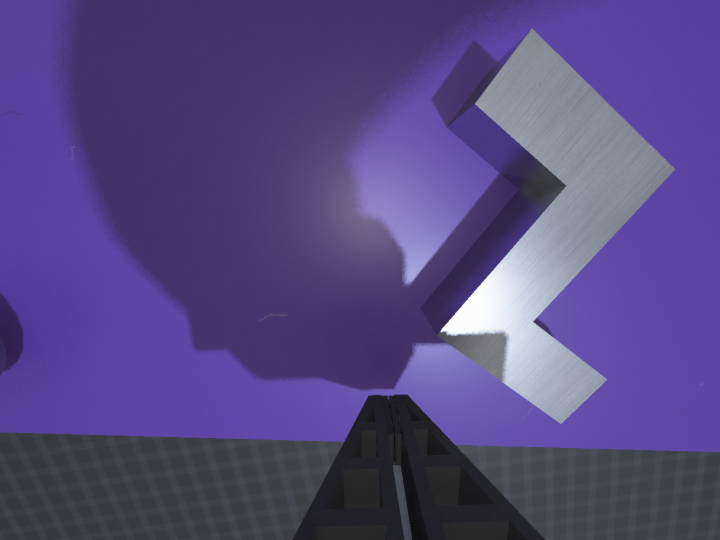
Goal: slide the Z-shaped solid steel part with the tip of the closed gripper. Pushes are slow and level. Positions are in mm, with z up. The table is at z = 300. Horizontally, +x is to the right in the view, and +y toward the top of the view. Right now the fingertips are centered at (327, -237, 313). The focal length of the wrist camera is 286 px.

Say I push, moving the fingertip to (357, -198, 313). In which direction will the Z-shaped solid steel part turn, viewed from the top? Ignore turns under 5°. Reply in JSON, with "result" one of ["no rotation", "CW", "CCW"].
{"result": "no rotation"}

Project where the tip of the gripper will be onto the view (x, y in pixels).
(479, 308)
